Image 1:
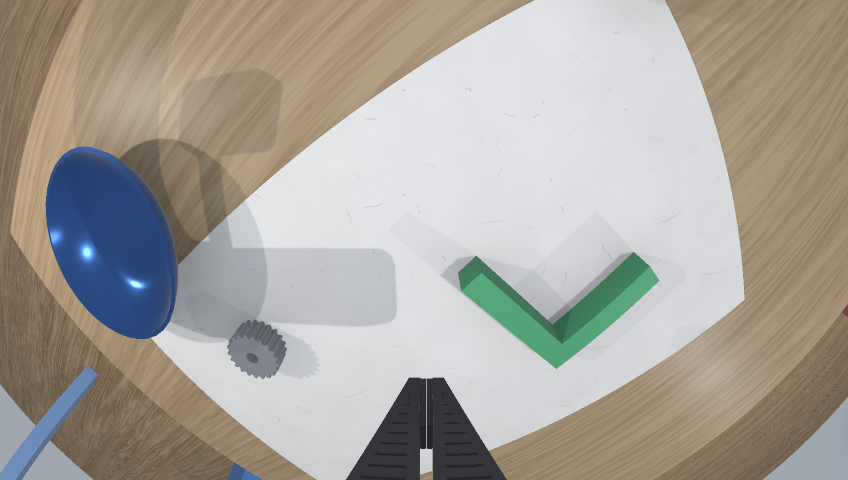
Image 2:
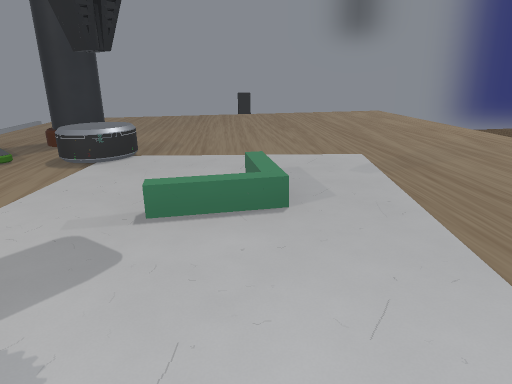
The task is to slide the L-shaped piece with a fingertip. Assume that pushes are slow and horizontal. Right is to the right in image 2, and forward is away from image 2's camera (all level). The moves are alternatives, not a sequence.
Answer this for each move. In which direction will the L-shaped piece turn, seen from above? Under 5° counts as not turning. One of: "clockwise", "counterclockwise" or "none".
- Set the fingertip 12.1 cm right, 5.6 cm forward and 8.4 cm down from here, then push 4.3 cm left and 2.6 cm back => clockwise
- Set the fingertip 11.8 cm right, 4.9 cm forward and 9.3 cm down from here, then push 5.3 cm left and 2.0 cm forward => counterclockwise
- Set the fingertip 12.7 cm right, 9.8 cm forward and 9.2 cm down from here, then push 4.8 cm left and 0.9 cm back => counterclockwise
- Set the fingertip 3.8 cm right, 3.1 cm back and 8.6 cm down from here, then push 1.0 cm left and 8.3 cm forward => clockwise
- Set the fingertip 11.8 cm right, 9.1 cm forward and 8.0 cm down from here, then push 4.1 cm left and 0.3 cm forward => counterclockwise
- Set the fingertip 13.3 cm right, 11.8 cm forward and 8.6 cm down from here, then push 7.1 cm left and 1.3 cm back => counterclockwise
